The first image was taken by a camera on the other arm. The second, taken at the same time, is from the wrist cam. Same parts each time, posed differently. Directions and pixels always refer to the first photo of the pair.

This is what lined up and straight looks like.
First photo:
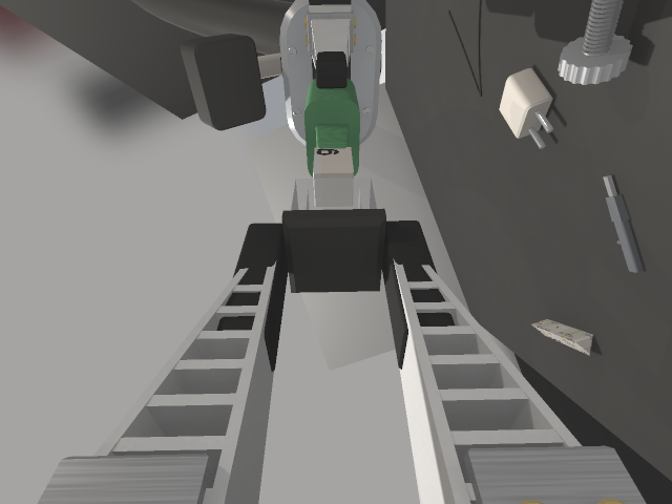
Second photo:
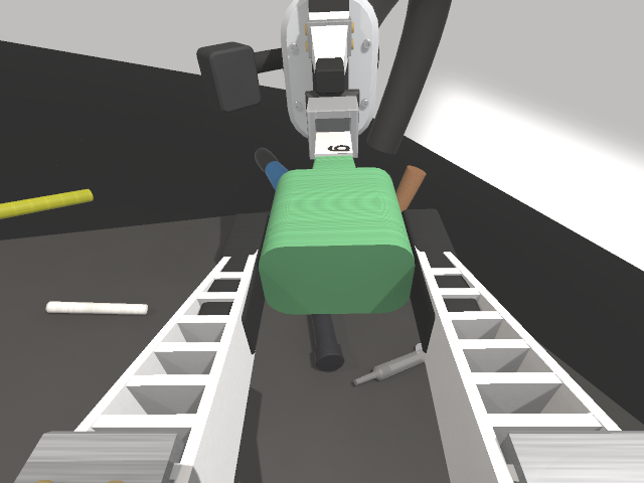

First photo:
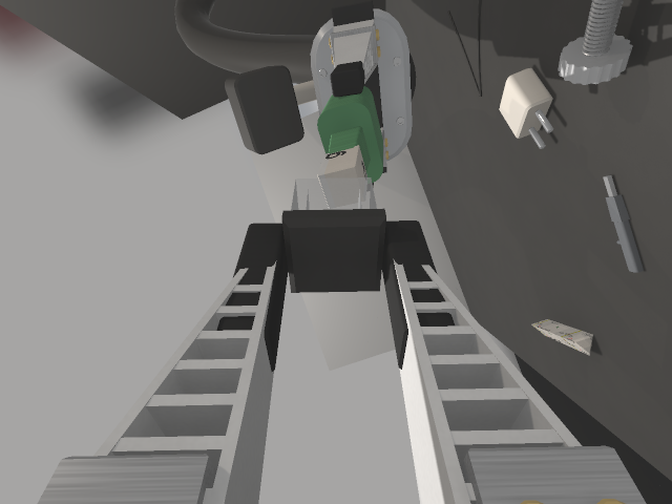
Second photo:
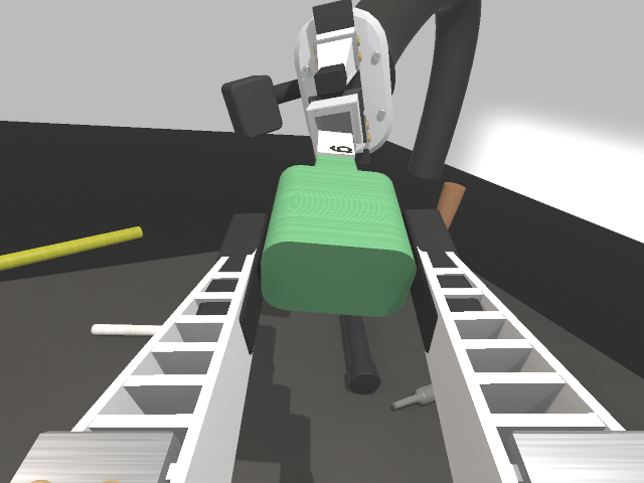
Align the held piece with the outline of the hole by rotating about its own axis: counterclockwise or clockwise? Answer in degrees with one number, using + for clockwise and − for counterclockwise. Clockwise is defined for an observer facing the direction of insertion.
-16
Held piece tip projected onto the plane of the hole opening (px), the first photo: (342,209)
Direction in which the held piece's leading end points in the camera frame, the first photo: [-0.11, 0.57, -0.81]
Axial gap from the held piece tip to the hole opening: 12 mm

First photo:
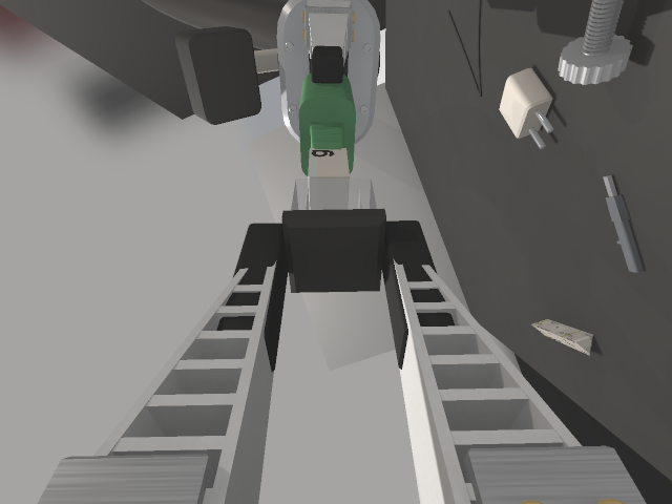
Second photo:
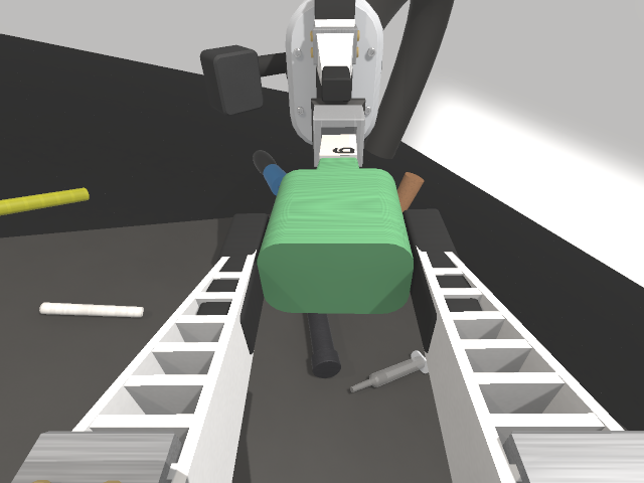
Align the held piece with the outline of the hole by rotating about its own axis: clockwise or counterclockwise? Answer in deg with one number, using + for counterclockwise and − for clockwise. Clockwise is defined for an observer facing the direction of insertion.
-2
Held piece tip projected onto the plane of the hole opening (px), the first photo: (328,209)
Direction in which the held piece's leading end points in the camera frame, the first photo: [0.03, 0.65, -0.76]
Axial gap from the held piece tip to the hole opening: 9 mm

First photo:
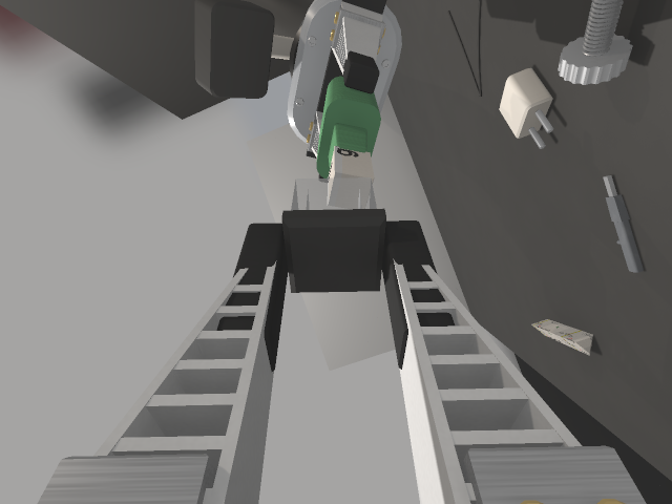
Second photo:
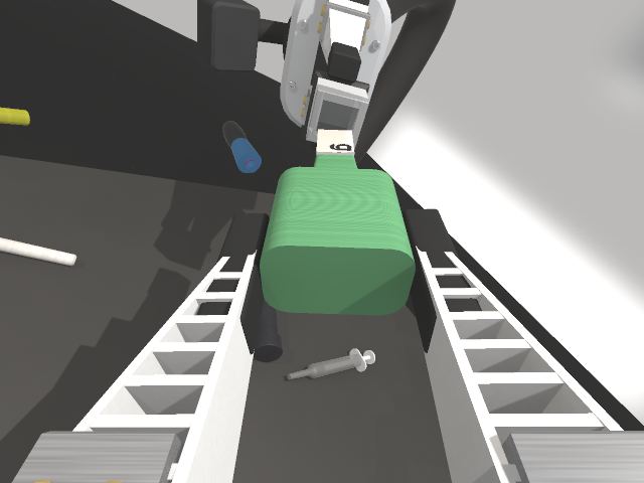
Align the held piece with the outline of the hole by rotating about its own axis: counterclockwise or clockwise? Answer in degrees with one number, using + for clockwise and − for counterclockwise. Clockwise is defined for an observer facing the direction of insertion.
12
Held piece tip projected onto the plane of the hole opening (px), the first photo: (351,209)
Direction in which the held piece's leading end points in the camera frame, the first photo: [0.00, 0.63, -0.78]
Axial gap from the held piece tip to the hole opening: 10 mm

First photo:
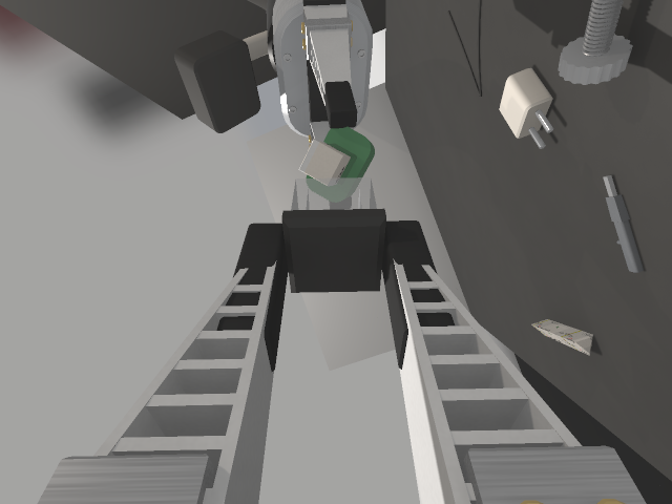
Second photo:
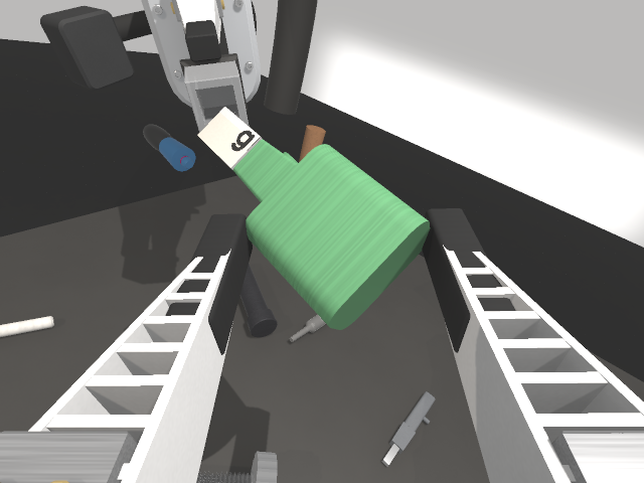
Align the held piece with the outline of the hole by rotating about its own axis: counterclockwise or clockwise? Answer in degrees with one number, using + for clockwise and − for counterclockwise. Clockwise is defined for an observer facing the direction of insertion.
27
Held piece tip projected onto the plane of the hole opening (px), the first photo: (318,209)
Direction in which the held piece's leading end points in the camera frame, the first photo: [-0.16, 0.22, -0.96]
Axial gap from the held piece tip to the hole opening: 32 mm

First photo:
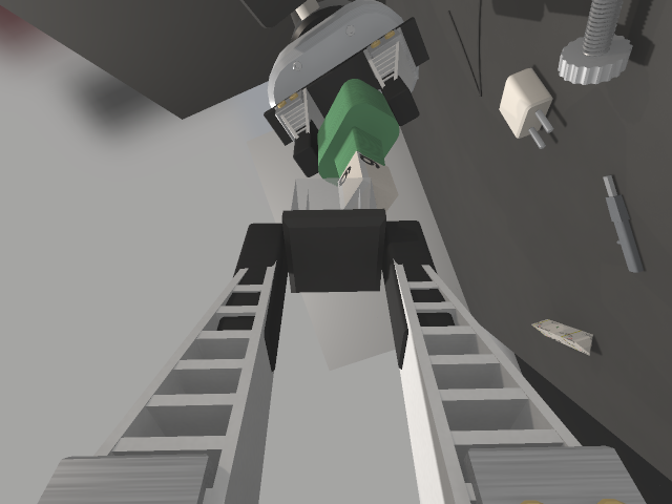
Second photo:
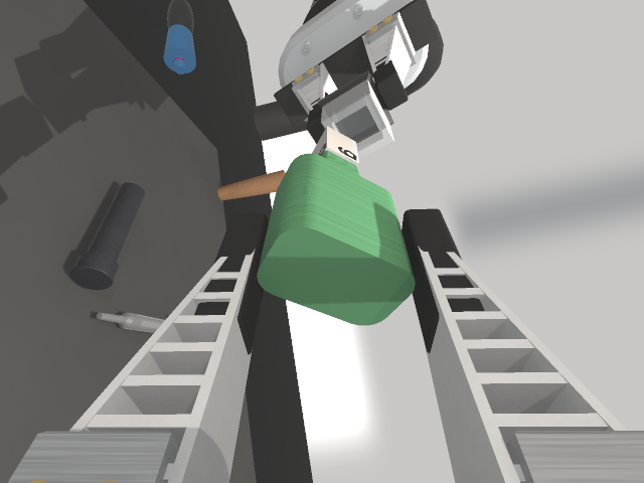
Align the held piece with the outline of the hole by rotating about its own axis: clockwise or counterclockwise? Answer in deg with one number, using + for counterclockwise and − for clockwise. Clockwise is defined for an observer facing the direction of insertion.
-30
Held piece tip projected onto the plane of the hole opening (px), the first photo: (370,208)
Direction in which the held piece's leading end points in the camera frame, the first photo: [0.05, 0.63, -0.78]
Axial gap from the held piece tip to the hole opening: 2 mm
